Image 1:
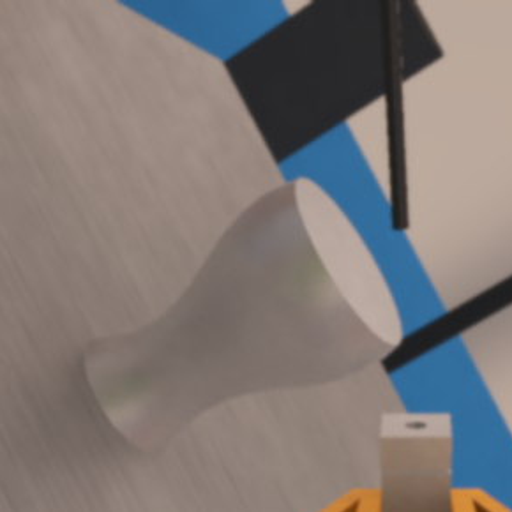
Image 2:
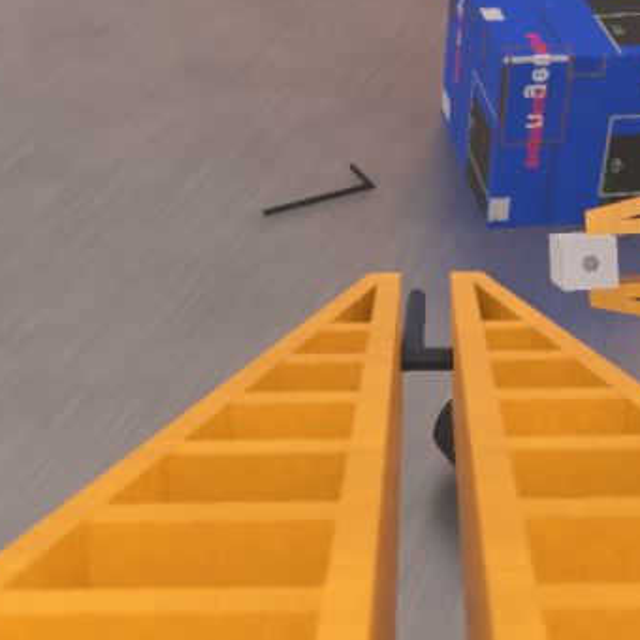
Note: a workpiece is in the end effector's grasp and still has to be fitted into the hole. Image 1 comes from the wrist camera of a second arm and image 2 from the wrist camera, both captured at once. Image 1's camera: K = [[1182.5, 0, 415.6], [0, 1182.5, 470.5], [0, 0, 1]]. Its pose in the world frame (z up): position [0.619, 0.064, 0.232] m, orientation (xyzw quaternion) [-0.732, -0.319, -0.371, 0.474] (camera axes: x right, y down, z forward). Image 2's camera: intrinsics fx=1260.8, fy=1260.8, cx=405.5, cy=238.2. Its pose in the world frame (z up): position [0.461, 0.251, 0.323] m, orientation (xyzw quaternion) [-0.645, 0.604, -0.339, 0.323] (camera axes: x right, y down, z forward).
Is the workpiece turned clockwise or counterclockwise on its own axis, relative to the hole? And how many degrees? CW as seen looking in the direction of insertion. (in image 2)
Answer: clockwise, 2°
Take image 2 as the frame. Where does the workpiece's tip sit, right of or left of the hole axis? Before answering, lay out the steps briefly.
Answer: Tip at (416, 296), hole at (590, 263)
Gap along the axis ≈ 21.9 mm
Pushed straight in, it lands at (416, 285)
Its miss has a component of 173.5 px left
Scale that way ≈ 5.41 px/mm
Offset = 173.5 / 5.41 = 32.1 mm
Final answer: left
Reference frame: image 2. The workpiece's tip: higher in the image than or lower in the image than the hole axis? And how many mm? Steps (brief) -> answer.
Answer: Tip at (416, 296), hole at (590, 263)
Gap along the axis ≈ 21.9 mm
Pushed straight in, it lands at (416, 285)
Its miss has a component of 22.3 px down in the image
Scale that way ≈ 5.39 px/mm
Offset = 22.3 / 5.39 = 4.1 mm
Final answer: lower, 4.1 mm
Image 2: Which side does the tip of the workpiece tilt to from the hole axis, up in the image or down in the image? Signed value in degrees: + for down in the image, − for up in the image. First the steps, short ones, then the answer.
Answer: Tip at (416, 296)
50 mm back along its center line: (412, 349)
If it were straight, that would be at (415, 331)
The difference has a component of 18.4 px down in the image
At about 7.76 px/mm, that's 18.4 / 7.76 = 2.4 mm
Its back end leans asin(2.4 / 50) = 3° that way, so its tip points up in the image
Final answer: -3
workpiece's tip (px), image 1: (400, 229)
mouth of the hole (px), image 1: (416, 425)
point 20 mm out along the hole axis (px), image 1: (416, 281)
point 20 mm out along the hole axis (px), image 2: (606, 271)
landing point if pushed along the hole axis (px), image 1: (401, 363)
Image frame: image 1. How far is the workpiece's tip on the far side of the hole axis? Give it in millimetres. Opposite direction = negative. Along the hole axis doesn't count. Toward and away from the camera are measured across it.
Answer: +32.3
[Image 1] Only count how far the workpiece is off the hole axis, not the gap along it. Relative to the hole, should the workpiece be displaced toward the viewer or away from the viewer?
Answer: Toward the viewer
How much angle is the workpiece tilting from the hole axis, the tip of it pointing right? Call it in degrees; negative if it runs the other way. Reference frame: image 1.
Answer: +3
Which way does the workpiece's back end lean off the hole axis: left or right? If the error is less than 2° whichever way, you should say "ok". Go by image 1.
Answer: left
